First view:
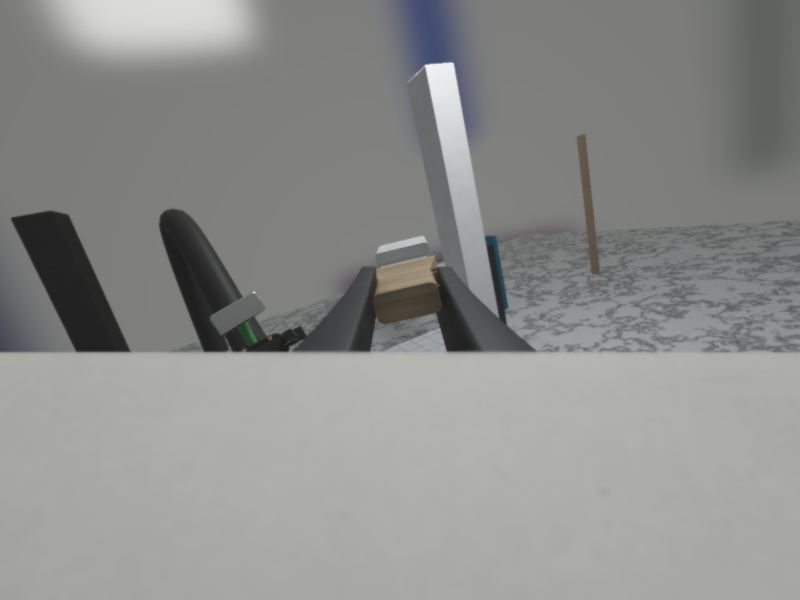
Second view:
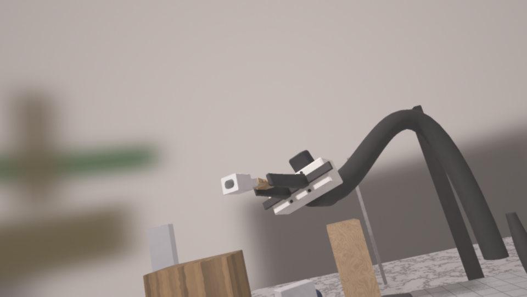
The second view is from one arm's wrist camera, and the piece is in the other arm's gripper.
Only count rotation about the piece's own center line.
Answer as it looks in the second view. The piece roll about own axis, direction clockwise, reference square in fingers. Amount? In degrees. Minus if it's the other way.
14
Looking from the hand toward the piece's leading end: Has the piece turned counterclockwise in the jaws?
Yes
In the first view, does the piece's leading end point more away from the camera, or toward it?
Away
